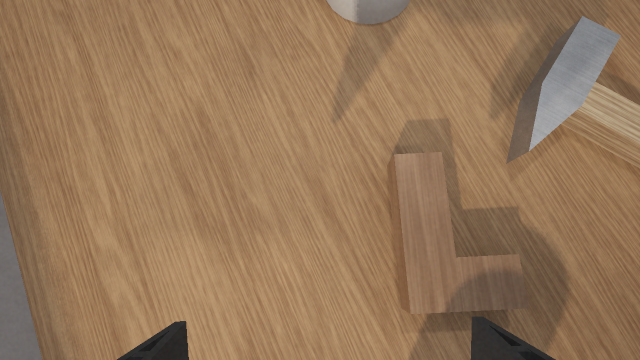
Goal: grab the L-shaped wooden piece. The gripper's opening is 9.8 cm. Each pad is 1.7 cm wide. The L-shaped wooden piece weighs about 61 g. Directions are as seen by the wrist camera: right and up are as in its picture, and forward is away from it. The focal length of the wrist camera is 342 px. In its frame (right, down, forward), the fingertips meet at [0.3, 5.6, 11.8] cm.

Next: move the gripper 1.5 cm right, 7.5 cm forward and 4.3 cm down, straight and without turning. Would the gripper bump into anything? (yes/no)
no

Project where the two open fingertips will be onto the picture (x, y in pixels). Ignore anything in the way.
[264, 356] and [438, 354]

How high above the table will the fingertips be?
2.2 cm
